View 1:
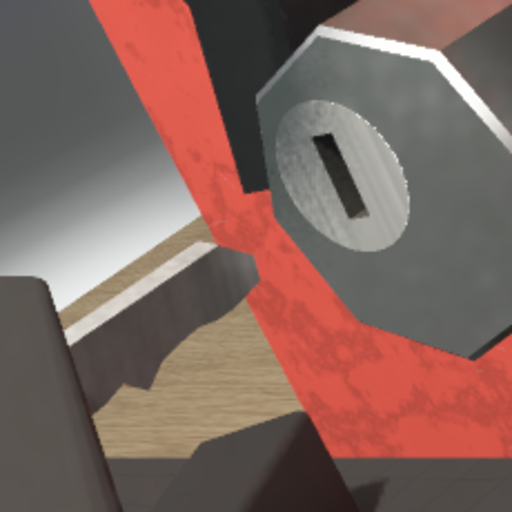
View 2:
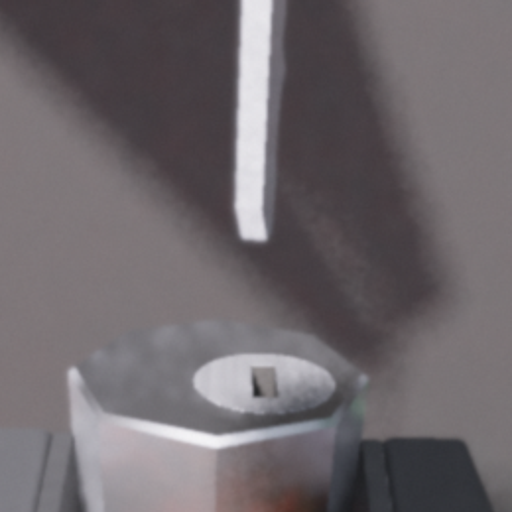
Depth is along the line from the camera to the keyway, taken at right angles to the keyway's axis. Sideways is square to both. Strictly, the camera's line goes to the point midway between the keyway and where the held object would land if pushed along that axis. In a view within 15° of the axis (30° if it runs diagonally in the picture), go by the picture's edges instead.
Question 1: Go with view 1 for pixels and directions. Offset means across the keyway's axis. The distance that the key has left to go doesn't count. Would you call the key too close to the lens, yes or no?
Yes
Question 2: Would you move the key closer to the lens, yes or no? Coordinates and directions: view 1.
No
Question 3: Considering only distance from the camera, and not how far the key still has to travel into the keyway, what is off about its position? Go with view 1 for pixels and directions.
It is too close to the camera
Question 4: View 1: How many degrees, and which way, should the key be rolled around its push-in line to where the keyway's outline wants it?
15° counterclockwise.
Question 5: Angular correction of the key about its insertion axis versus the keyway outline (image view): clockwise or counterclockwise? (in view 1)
counterclockwise
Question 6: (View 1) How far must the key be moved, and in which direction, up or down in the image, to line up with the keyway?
2 mm up
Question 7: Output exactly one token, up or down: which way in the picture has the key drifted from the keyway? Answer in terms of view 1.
down
